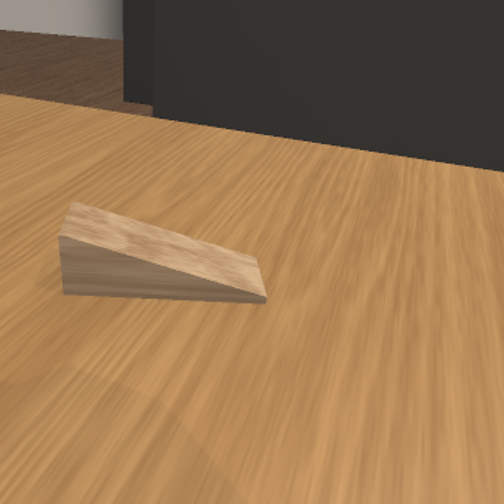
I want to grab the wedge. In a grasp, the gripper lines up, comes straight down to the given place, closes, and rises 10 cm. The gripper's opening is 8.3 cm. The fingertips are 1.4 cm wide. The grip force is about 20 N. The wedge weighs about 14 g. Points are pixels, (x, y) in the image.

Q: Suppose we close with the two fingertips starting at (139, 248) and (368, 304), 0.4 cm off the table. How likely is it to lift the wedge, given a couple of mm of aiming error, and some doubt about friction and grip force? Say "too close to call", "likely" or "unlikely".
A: unlikely
